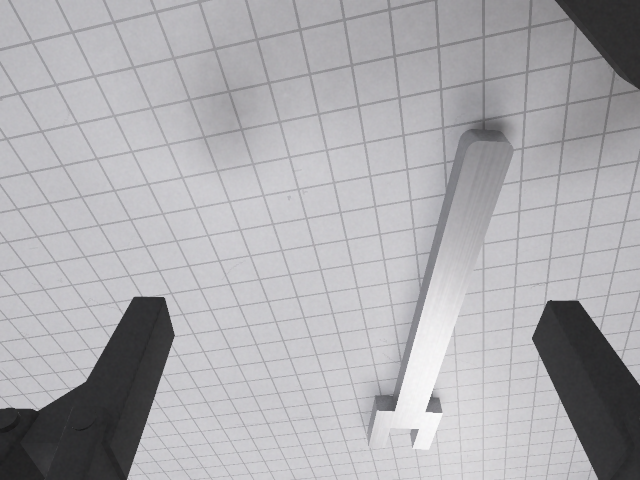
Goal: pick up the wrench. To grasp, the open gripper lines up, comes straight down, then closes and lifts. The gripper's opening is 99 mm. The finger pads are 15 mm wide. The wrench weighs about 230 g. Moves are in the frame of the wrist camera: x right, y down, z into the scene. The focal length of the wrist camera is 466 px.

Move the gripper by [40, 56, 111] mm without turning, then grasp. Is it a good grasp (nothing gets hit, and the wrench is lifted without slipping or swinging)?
Yes.

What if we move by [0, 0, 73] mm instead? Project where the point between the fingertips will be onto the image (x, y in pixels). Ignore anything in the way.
[342, 289]

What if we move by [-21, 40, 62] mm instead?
[289, 391]

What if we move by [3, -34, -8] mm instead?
[368, 188]

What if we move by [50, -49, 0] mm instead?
[541, 137]
